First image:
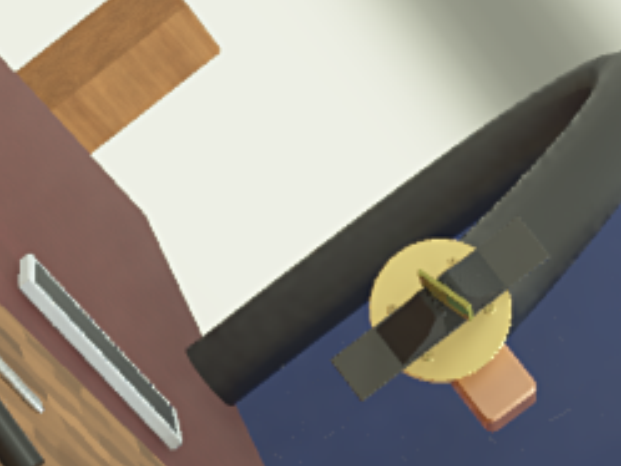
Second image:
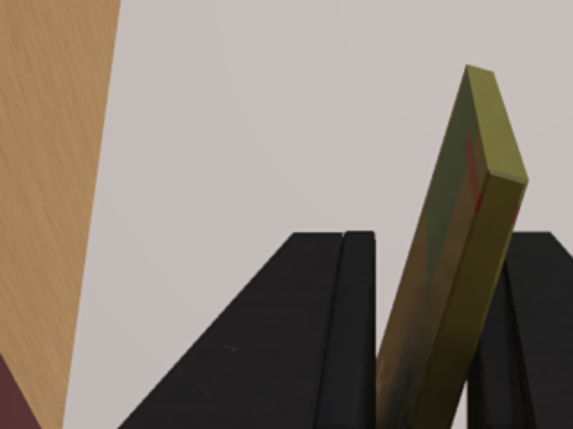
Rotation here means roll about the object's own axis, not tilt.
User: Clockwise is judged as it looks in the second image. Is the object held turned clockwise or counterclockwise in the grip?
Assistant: Clockwise
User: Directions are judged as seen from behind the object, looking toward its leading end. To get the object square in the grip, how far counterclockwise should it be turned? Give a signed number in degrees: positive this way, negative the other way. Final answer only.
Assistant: +16
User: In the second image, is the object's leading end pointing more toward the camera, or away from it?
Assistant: Away
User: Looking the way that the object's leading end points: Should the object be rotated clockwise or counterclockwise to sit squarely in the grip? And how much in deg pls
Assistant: Counterclockwise, 16 degrees
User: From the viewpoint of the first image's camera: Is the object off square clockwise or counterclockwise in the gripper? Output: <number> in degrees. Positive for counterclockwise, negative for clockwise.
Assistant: +16
